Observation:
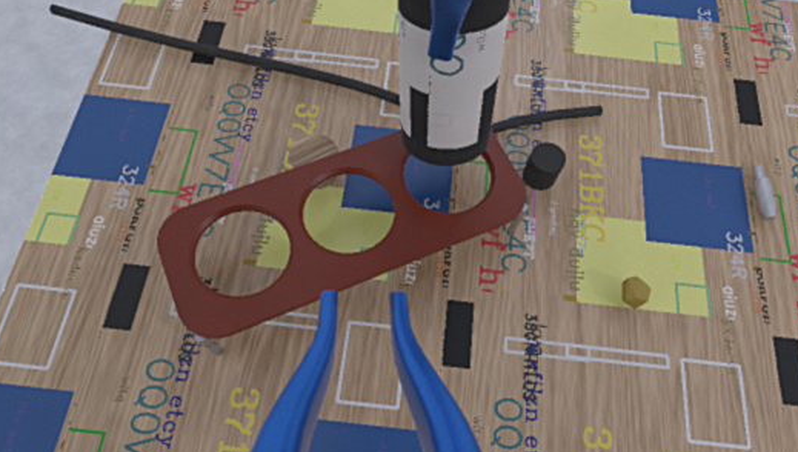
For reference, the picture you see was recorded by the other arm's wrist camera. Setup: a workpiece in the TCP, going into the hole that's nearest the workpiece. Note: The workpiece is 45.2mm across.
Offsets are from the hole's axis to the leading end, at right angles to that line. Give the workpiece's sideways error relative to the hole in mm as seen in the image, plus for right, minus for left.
-5 mm

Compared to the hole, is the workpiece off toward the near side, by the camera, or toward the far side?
Toward the far side, 10 mm.

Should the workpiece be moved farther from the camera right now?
No

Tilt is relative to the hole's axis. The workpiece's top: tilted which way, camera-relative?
Away from the camera.

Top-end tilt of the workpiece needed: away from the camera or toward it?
The top end needs tilting 13° toward the camera.

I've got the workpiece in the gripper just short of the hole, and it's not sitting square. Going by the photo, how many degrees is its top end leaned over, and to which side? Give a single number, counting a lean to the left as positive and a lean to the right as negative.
5°

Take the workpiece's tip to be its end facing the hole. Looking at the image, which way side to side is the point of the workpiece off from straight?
Right

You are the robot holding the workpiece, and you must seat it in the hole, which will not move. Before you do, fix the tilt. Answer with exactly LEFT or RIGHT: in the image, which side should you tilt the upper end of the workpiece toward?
RIGHT
